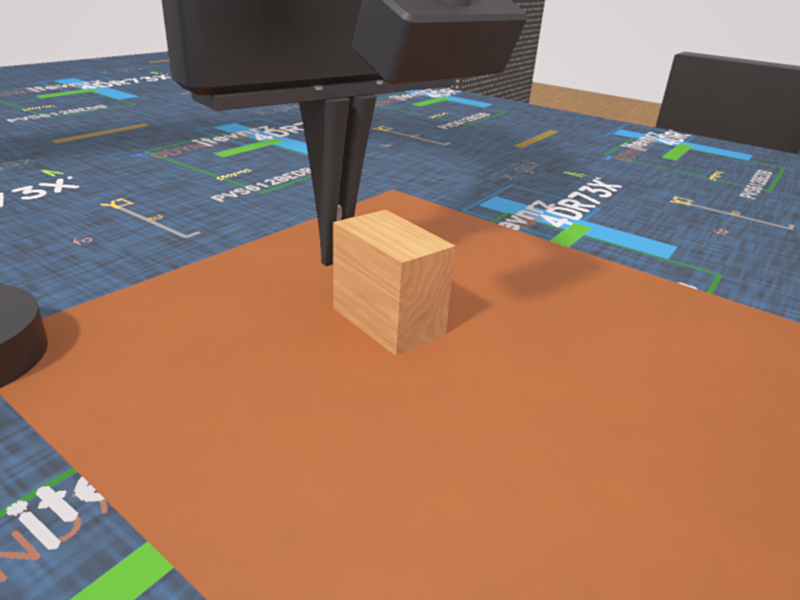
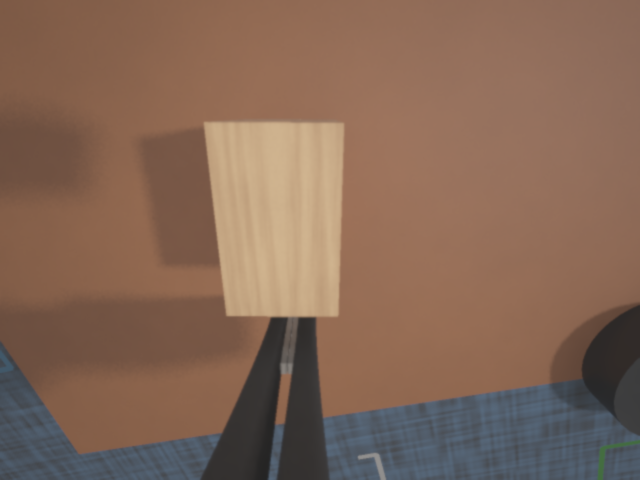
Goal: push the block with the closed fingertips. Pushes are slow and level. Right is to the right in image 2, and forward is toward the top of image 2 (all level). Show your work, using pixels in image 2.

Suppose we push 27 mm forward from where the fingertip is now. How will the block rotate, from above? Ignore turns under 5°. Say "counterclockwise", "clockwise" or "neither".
Center of mass: [287, 205]
Path: [294, 310] to [293, 248]
Looking along the push, its line passes 1 mm right of the center of mass.
That leaves almost no lever to turn it.
Answer: neither
